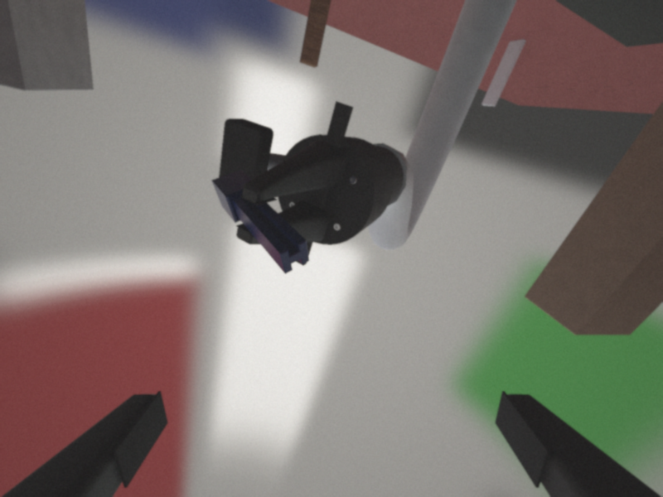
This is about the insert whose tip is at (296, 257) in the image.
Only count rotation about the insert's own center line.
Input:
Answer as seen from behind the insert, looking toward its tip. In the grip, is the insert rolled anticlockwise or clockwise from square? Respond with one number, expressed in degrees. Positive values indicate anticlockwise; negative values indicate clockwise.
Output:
-25
